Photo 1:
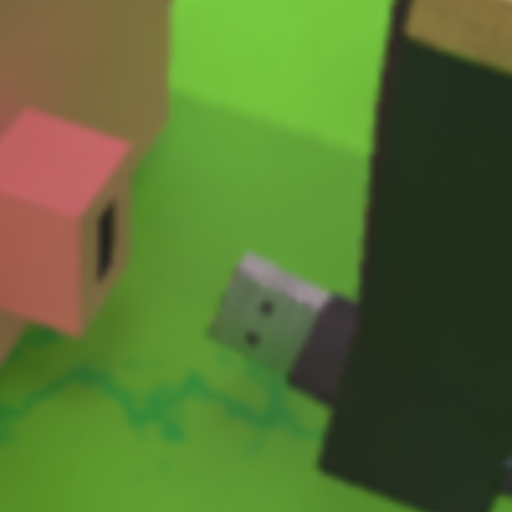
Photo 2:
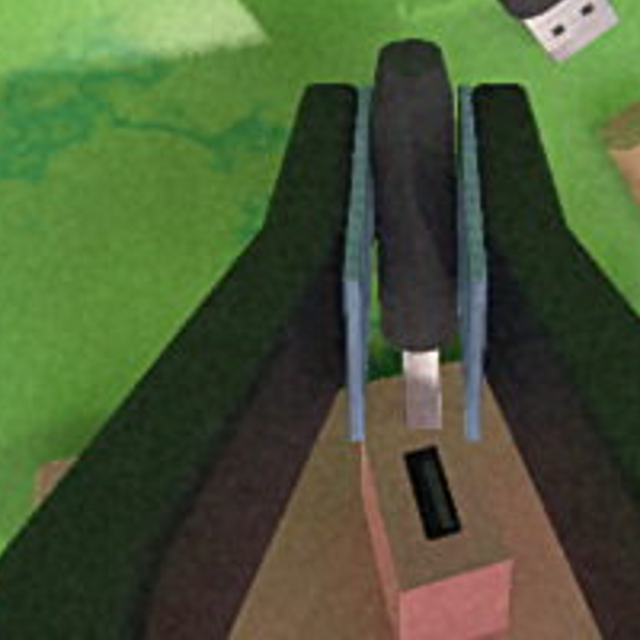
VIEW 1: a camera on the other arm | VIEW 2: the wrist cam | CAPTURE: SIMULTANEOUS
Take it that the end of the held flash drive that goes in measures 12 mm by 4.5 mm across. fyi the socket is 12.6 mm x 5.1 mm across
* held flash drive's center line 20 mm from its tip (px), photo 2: (418, 262)
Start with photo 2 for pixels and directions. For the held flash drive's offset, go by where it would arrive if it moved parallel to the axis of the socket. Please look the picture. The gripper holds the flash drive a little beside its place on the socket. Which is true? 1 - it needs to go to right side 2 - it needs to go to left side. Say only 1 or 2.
1
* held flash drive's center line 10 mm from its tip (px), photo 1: (294, 330)
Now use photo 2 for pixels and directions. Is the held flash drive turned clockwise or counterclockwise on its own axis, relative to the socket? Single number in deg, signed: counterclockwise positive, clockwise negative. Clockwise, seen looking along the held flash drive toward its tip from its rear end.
-15.8
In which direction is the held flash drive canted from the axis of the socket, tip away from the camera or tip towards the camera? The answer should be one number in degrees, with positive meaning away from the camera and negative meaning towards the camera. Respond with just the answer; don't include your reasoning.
-10.9
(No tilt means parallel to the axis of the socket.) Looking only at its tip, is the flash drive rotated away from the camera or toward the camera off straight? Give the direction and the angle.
Toward the camera, 10.9°
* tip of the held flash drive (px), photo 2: (423, 394)
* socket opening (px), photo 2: (431, 491)
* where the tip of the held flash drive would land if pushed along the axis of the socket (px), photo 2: (422, 476)
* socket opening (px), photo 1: (105, 242)
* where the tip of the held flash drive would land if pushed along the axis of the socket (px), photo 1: (107, 251)
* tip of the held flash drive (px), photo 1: (225, 294)
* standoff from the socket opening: 16.8 mm
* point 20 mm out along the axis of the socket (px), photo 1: (247, 293)
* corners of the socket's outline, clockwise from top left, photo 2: (401, 453), (436, 444), (463, 531), (426, 542)
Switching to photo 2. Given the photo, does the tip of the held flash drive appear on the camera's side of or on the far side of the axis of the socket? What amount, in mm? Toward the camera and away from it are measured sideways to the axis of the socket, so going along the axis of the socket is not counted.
2.0 mm to the far side
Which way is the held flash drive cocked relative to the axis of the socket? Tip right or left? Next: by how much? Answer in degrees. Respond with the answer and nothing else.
2.6 degrees right
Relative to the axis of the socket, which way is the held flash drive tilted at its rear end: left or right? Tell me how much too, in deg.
2.6 degrees left
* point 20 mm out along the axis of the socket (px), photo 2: (433, 392)
